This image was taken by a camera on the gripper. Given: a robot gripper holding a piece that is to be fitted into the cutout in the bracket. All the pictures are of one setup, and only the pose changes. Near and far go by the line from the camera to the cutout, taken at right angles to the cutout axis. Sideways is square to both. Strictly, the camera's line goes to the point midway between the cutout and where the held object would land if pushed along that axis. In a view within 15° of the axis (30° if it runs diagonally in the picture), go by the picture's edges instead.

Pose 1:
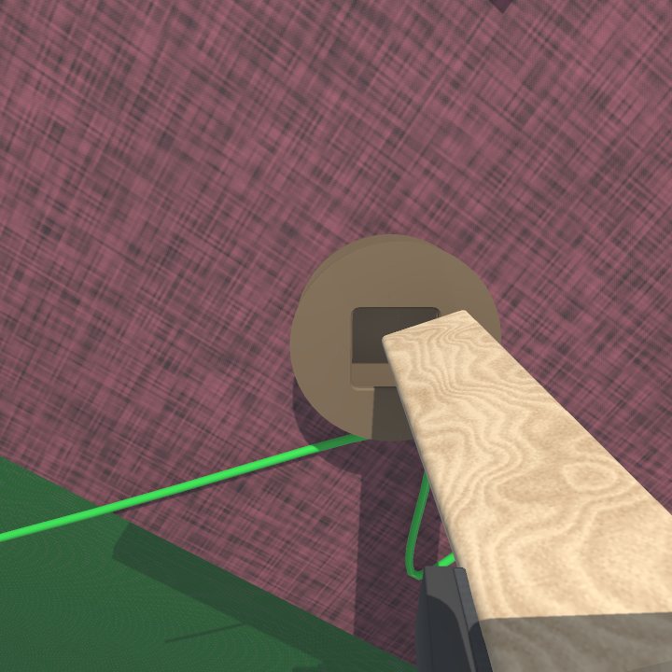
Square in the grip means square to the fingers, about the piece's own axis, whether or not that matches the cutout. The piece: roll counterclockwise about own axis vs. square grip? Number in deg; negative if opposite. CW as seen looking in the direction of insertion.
19

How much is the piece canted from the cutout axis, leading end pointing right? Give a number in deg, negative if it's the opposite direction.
0

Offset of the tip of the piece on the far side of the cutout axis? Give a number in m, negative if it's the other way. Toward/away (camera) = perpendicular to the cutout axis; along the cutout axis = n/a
0.0080

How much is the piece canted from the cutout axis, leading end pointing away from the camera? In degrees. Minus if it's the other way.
-3

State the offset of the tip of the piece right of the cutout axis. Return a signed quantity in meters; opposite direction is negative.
0.0146
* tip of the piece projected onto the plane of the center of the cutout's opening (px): (428,351)
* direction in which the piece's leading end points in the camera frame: [-0.03, -0.35, 0.94]
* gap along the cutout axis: 0.0129 m

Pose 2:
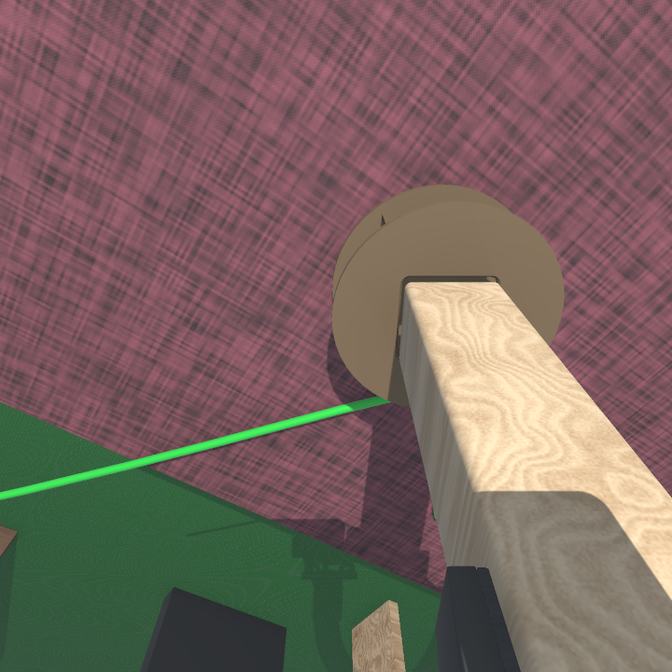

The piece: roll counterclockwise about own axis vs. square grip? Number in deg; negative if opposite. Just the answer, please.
0

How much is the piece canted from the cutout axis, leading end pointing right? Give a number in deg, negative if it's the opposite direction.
0

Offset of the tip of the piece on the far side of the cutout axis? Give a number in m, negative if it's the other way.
0.0000

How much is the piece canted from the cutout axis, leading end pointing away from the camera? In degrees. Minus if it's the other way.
0

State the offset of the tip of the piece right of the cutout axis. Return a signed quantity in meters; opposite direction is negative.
0.0000
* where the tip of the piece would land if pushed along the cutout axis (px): (445,320)
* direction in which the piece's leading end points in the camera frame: [0.00, -0.49, 0.87]
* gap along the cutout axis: 0.0026 m

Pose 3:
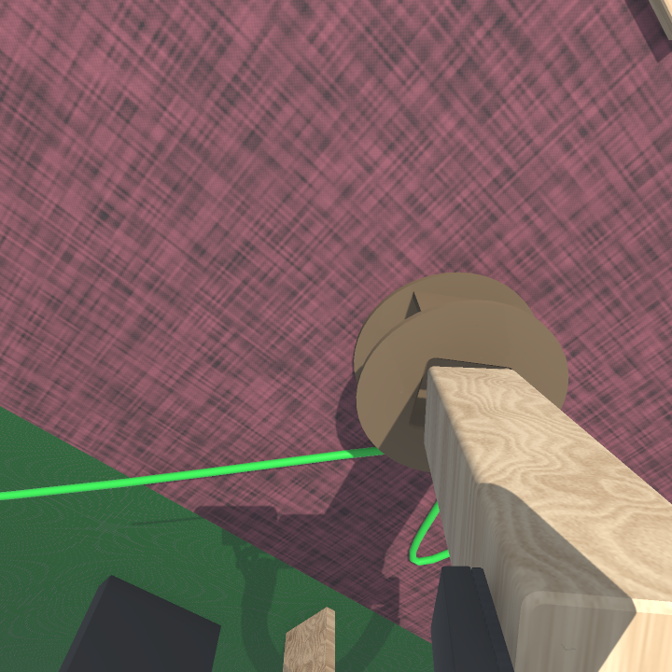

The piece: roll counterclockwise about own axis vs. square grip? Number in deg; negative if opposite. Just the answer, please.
-1

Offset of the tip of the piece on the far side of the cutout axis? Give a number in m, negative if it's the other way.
-0.0004

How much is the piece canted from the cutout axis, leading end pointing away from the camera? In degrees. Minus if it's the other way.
20

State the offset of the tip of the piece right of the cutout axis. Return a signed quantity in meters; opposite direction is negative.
0.0022
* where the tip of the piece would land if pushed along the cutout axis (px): (464,397)
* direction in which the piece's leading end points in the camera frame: [0.10, -0.17, 0.98]
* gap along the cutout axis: 0.0091 m

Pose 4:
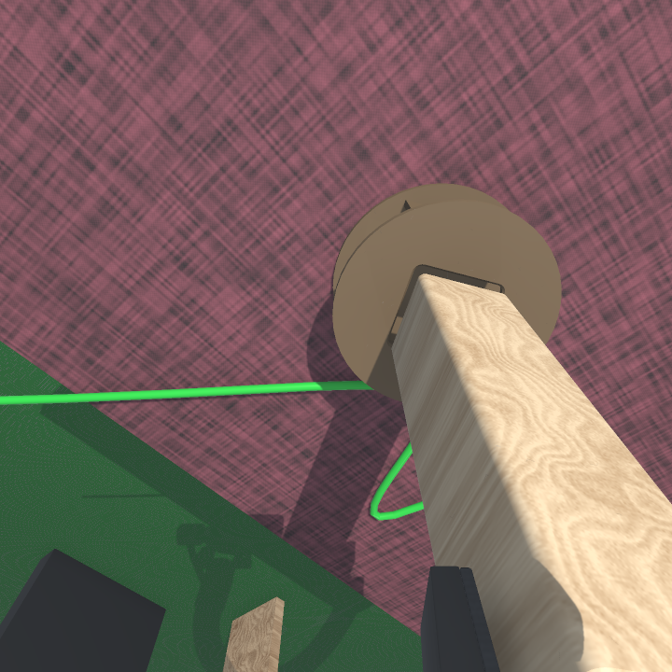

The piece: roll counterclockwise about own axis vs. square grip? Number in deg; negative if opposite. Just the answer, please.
-15

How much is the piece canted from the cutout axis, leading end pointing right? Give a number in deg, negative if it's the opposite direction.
0

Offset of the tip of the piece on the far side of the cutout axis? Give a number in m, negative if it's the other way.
0.0001

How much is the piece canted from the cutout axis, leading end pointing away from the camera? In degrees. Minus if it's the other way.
0
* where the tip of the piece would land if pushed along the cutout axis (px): (444,317)
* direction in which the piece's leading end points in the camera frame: [0.00, -0.49, 0.87]
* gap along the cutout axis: 0.0058 m

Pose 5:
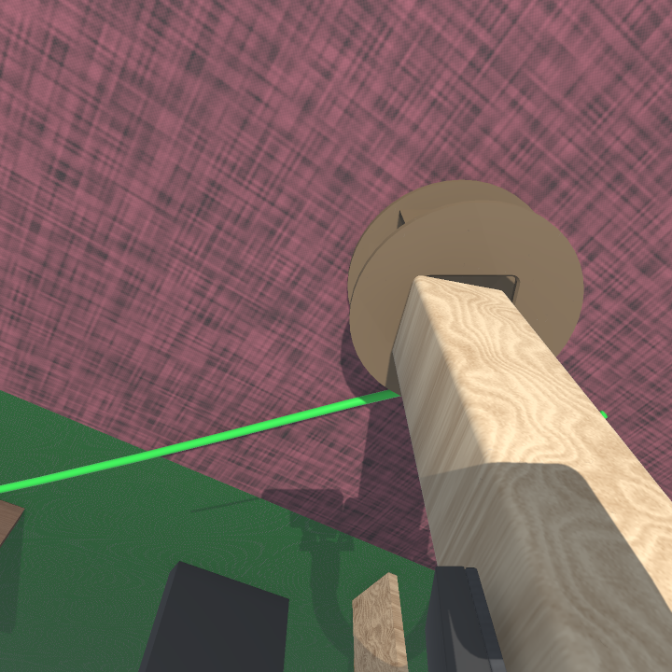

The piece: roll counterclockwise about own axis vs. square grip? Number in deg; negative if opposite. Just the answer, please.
-11

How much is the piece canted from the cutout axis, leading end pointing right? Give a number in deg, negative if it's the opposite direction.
-1

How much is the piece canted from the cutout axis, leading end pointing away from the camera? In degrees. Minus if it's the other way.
3

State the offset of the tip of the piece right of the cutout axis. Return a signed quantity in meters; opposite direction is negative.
-0.0076
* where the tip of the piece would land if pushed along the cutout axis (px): (445,320)
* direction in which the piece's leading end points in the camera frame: [0.00, -0.49, 0.87]
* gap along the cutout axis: 0.0023 m

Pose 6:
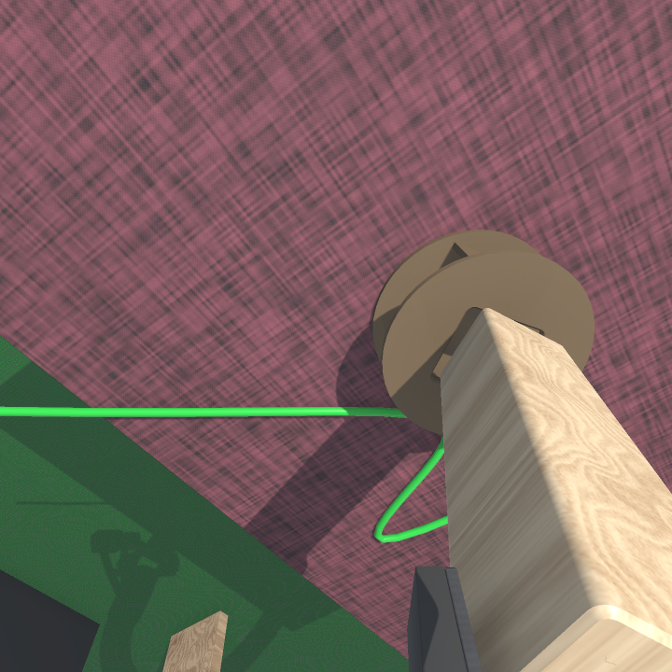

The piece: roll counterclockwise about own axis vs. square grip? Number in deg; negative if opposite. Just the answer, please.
-25

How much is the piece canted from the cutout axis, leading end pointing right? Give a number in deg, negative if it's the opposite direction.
7

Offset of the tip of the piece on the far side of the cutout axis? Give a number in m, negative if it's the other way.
-0.0024

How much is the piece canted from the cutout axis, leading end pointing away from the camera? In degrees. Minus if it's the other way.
15

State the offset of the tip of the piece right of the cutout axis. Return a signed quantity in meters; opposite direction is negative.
0.0032
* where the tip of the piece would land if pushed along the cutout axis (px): (490,349)
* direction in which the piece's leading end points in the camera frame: [0.19, -0.35, 0.92]
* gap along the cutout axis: 0.0118 m

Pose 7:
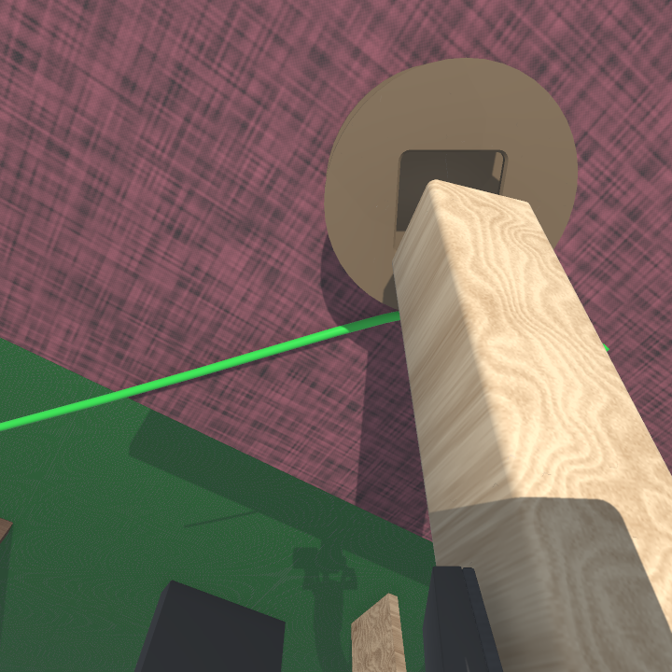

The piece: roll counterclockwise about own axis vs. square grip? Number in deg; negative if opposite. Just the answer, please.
-15

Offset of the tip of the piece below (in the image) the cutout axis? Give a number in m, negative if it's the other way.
0.0069

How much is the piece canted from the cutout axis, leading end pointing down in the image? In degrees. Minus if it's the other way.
-20
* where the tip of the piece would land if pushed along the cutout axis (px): (446,222)
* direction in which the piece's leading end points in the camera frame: [-0.01, -0.75, 0.66]
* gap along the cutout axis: 0.0173 m

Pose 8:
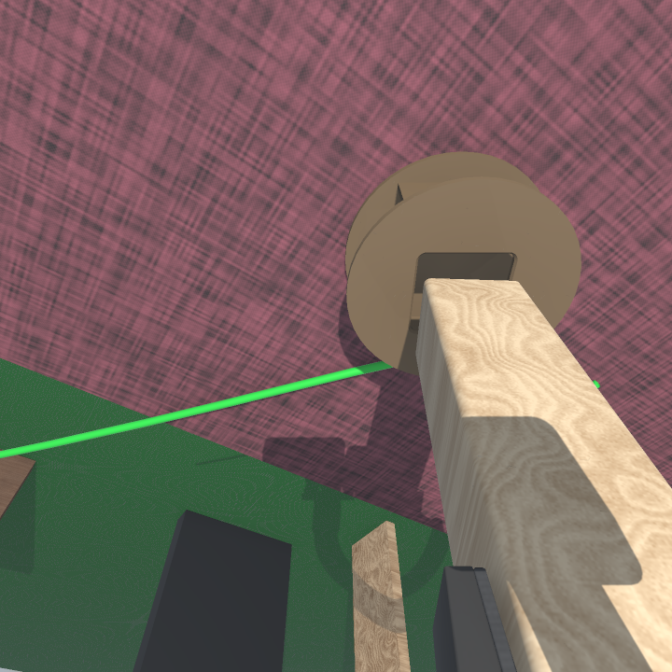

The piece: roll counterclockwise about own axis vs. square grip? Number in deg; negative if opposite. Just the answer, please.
-1

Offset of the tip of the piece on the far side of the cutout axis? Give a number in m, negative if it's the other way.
0.0068

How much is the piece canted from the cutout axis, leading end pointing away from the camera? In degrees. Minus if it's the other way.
9
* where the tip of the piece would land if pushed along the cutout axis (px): (460,308)
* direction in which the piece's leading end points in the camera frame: [0.06, -0.50, 0.87]
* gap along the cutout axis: 0.0096 m
